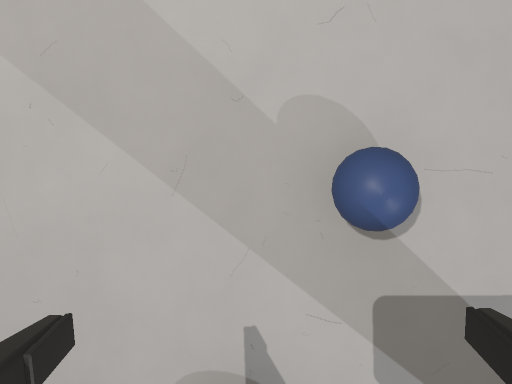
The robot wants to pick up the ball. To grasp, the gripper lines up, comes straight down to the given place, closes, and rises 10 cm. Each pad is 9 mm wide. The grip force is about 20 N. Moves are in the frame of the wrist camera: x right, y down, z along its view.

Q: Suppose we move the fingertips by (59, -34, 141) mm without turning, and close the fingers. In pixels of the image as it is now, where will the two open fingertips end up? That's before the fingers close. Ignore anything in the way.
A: (272, 197) and (453, 193)

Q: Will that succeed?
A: Yes.
